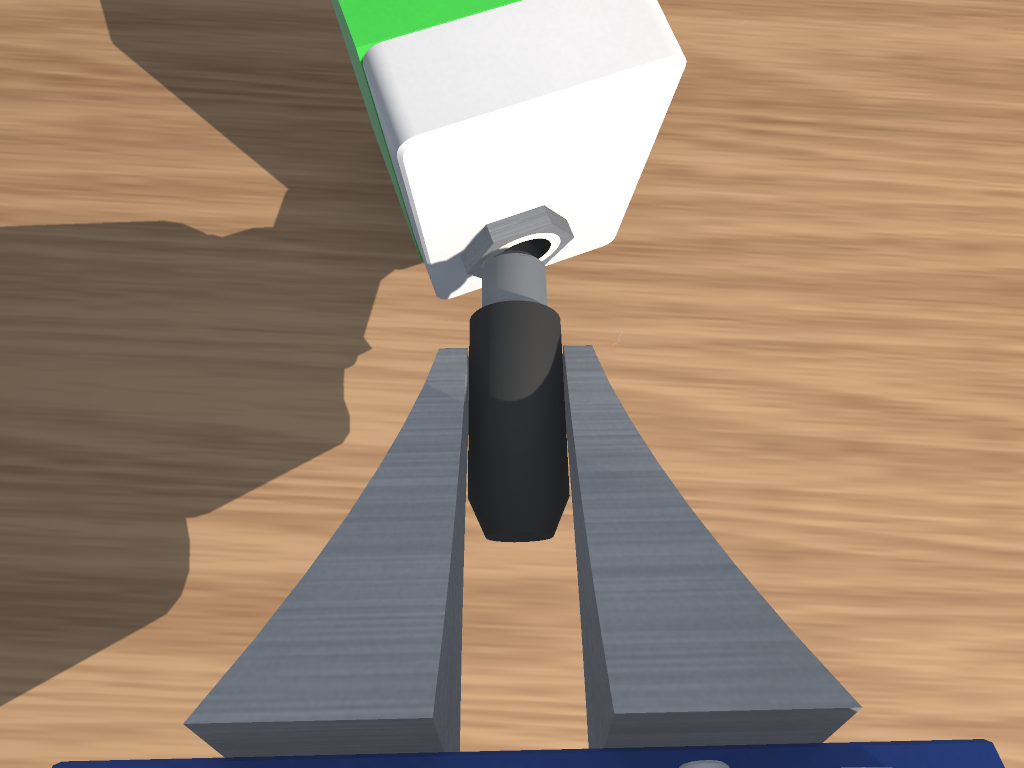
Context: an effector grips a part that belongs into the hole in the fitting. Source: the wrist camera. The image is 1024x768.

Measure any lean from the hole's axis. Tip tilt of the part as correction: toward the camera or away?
As correction, the tip should be tilted 14° toward the camera.

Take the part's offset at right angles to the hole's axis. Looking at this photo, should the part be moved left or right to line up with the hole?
It should be moved right.

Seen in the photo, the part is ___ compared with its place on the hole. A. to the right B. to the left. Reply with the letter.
B

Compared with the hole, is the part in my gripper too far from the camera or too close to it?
It's too close to the camera.

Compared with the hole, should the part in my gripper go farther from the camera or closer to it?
It should go farther from the camera.

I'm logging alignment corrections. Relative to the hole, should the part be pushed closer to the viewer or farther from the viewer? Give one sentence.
It should be pushed farther from the viewer.

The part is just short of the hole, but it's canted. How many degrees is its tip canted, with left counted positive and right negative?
-17°

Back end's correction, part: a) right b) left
a

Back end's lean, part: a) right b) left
b
